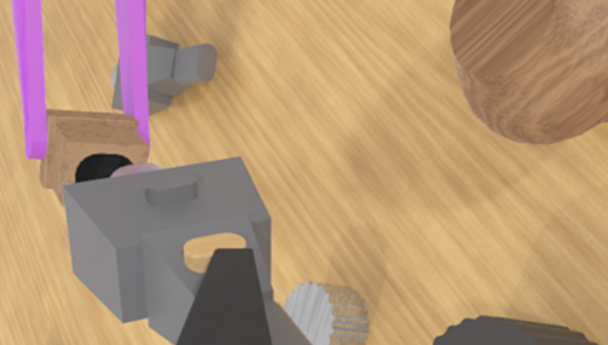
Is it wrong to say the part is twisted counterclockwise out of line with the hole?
No
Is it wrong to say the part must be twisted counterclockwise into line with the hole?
Yes
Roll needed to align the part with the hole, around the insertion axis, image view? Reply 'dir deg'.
cw 11
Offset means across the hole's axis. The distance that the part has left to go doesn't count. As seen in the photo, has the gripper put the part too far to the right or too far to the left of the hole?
It has put it too far to the right.
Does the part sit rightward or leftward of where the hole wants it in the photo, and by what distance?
Rightward, 2 mm
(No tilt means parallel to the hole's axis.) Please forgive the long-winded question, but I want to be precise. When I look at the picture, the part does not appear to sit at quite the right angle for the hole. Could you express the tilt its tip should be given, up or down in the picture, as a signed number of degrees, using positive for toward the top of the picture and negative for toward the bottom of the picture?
-4°
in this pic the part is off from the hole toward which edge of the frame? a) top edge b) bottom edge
a
